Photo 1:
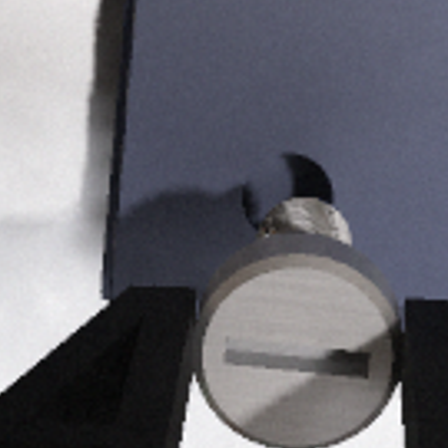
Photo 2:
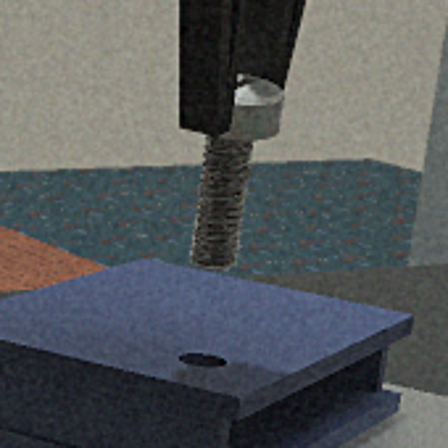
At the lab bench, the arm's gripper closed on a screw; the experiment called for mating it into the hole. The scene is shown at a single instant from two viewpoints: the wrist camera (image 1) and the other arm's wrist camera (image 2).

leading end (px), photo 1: (303,239)
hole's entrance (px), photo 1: (287,198)
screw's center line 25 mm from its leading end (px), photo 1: (298,339)
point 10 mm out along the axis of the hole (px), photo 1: (300,220)
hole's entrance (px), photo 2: (202,360)
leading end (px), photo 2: (213,262)
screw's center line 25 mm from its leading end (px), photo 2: (233,111)
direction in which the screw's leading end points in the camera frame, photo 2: [-0.09, 0.82, 0.56]
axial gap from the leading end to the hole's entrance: 16.8 mm
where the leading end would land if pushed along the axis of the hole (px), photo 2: (202,361)
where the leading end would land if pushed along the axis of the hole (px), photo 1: (281,200)
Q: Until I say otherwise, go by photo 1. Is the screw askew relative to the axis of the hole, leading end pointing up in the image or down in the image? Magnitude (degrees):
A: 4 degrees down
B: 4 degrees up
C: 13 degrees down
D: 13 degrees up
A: B
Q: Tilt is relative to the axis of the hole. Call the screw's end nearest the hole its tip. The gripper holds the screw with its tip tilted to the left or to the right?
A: The tip is tilted to the right.
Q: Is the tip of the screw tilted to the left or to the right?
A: The tip is tilted to the right.
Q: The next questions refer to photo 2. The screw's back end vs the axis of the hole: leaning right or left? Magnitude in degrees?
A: right, 1 degree
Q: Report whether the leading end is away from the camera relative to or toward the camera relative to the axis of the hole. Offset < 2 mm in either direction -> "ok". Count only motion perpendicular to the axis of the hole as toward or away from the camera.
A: ok
